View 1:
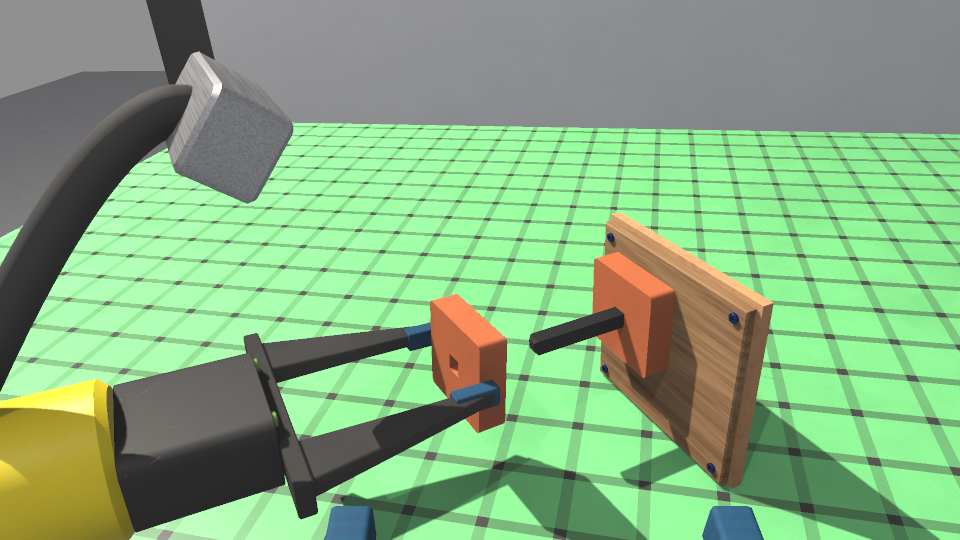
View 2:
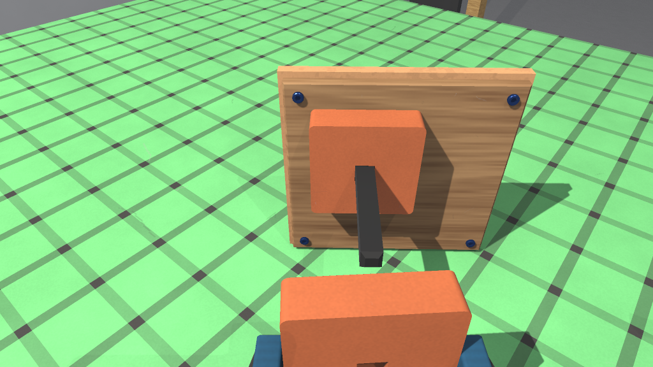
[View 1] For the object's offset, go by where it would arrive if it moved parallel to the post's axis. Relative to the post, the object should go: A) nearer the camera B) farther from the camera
A
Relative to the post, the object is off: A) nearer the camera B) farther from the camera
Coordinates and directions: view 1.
B
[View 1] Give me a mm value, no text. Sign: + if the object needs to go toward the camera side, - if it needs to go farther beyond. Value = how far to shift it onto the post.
2.3
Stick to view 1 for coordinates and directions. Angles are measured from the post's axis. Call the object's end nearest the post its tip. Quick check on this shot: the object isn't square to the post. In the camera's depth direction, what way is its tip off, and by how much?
Away from the camera, 6°
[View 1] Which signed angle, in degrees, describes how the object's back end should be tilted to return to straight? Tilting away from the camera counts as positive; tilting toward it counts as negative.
+6°
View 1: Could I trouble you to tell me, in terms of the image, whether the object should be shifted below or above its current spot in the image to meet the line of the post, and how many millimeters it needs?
Below, 2.1 mm
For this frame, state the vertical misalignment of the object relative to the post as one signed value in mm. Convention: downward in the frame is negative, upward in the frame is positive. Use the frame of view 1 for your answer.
+2.1 mm
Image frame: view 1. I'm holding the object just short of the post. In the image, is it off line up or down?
up
